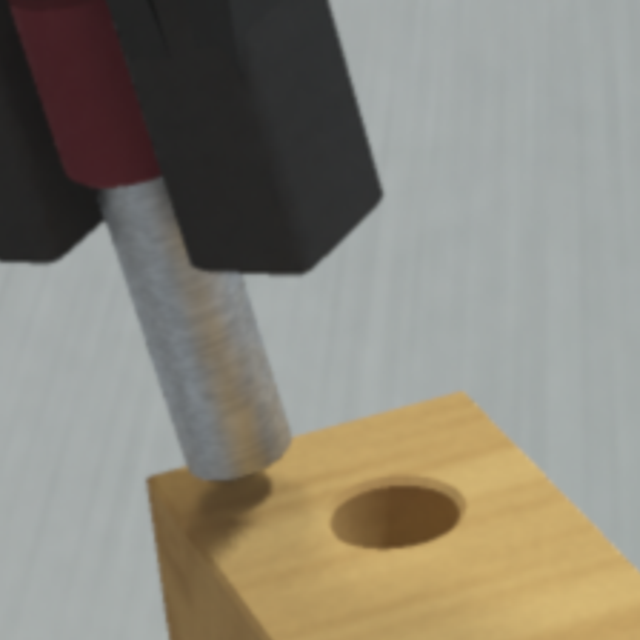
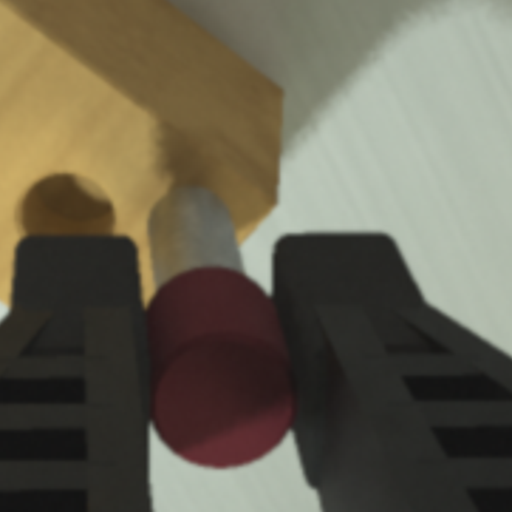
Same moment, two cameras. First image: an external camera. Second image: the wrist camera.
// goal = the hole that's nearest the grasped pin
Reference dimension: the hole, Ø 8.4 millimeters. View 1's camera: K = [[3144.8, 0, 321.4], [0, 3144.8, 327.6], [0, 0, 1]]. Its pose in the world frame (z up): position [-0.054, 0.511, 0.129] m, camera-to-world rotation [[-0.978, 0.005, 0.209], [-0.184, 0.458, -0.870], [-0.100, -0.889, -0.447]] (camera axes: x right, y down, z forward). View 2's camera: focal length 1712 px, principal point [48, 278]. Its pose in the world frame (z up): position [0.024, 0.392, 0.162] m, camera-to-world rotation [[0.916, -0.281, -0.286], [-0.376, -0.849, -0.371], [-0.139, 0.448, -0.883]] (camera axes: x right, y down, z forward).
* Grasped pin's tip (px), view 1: [240, 454]
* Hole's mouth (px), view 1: [394, 511]
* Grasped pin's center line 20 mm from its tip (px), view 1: [154, 185]
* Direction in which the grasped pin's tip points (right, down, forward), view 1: [0.26, 0.86, 0.45]
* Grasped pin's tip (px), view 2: [189, 225]
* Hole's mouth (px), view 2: [67, 219]
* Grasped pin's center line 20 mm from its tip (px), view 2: [206, 316]
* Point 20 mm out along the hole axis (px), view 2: [33, 328]
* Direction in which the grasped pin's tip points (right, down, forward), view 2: [0.01, -0.36, 0.93]
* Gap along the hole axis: 2.6 mm
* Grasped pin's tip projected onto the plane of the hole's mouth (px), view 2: [191, 212]
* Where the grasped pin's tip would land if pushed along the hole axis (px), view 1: [244, 488]
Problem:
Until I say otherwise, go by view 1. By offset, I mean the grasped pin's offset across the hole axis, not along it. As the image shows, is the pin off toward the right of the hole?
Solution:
No
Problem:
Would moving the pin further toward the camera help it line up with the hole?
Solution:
Yes
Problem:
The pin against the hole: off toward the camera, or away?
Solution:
away
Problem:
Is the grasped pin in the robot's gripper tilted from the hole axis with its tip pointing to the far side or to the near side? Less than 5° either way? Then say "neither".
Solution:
neither
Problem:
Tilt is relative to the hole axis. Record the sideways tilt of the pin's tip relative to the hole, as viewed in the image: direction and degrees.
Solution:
Right, 9°
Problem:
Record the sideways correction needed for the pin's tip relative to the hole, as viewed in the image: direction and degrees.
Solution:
Left, 9°
